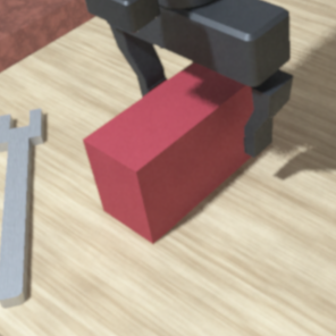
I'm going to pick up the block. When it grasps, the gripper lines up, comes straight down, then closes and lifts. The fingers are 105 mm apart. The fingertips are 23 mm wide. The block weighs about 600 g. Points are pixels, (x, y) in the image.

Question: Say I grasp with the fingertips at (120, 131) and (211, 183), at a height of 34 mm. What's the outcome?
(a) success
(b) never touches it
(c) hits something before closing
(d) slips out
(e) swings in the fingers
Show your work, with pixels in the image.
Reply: Way in: clear.
The fingers overlap it by 45 mm from their tips.
Width at the pads: 58 mm
Once gripped, the pads press on it head-on.
Weight: about 600 g
Center of mass: (184, 140), 20 mm horizontally from the middle of where it's gripped
The pads can hold that.
Answer: a
